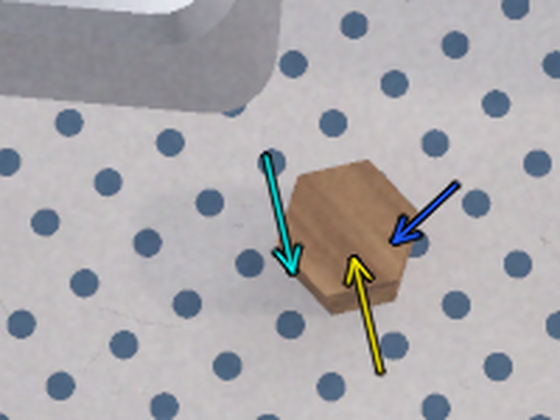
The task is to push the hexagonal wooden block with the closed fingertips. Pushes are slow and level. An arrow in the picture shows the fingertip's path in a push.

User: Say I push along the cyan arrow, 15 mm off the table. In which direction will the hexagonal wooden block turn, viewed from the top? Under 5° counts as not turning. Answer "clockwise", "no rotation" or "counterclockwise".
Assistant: counterclockwise
